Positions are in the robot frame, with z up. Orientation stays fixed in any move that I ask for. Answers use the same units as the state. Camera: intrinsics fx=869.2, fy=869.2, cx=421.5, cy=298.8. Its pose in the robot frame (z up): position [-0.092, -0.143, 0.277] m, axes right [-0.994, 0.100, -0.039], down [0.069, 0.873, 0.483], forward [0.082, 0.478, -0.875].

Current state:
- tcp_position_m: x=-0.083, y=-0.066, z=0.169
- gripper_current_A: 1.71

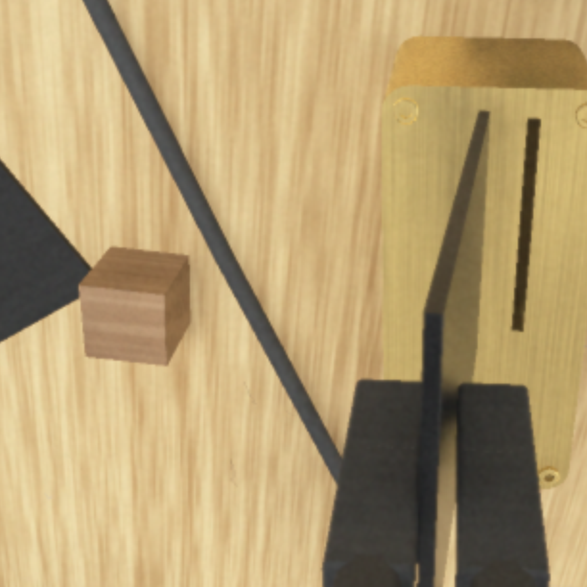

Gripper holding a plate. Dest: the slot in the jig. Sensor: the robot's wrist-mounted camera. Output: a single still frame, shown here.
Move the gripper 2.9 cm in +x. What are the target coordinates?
x=-0.054, y=-0.066, z=0.169
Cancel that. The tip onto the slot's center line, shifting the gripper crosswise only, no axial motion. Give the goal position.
x=-0.094, y=-0.058, z=0.169
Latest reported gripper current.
1.71 A
